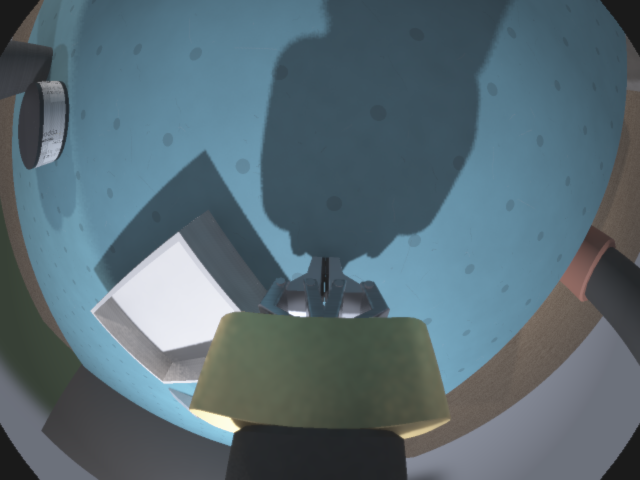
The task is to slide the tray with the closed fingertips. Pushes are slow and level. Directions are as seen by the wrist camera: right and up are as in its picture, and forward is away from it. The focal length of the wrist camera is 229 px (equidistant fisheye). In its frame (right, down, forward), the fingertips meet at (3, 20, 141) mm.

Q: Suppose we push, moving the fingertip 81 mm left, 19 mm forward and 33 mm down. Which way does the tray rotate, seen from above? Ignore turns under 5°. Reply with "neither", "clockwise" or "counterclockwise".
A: neither

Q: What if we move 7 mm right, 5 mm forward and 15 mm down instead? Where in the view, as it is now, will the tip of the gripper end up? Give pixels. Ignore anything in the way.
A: (335, 294)

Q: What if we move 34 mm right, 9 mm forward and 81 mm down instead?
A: (368, 373)
